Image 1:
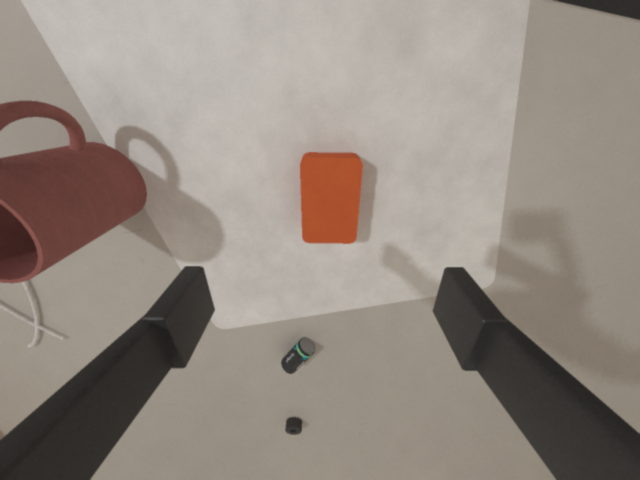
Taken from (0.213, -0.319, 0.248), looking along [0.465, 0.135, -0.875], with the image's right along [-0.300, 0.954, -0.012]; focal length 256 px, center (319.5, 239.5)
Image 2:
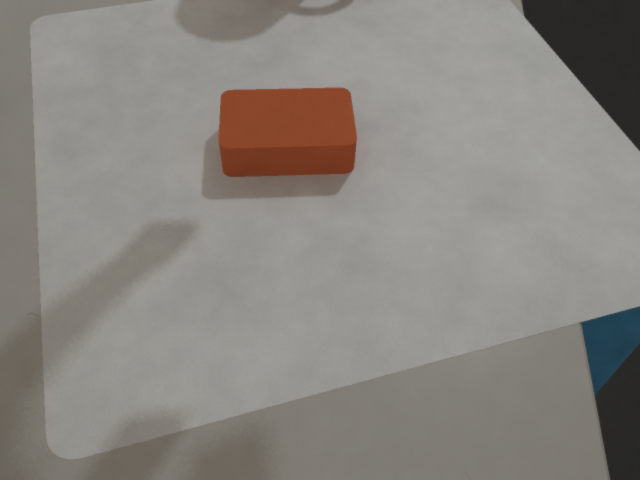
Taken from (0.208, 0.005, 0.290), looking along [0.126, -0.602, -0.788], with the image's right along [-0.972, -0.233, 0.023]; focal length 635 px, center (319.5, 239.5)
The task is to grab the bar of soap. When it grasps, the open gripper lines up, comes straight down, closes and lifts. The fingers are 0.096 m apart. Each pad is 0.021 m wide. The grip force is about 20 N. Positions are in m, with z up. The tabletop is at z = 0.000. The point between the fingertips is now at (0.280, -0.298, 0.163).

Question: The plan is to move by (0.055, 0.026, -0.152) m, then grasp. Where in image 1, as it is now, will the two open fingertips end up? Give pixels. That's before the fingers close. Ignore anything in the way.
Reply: (285, 240) and (376, 240)

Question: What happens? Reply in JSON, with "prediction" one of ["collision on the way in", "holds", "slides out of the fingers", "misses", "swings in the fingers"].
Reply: {"prediction": "holds"}

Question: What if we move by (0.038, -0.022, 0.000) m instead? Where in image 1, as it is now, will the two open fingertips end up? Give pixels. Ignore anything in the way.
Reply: (156, 336) and (355, 337)

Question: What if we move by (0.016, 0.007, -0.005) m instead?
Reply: (224, 311) and (428, 312)
